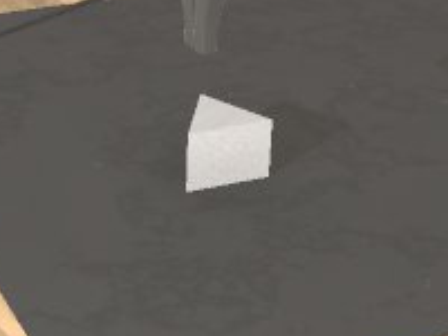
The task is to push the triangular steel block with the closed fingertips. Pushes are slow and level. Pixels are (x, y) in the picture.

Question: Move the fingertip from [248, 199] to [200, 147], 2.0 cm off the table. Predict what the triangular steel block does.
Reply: It slides, and turns clockwise by about 30° (seen from above).
